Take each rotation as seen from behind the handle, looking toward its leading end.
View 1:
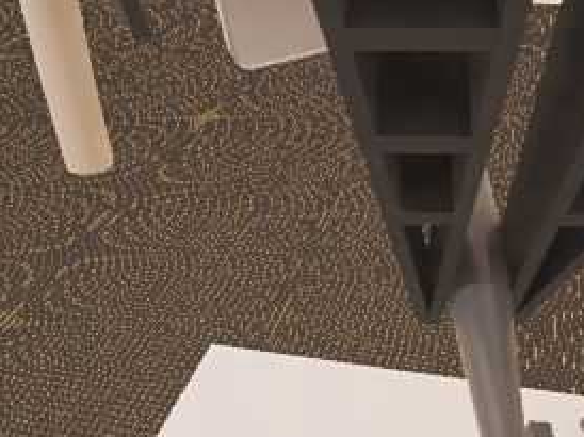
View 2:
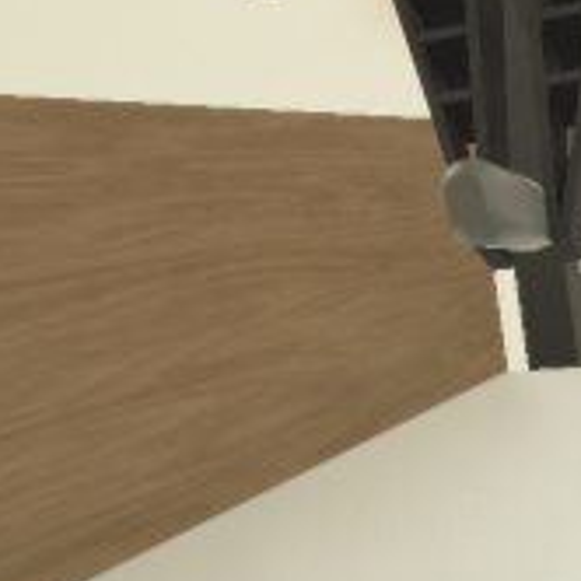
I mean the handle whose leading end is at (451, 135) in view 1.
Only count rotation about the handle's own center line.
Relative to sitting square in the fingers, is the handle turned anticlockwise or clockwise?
clockwise
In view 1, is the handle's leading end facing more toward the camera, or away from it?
away
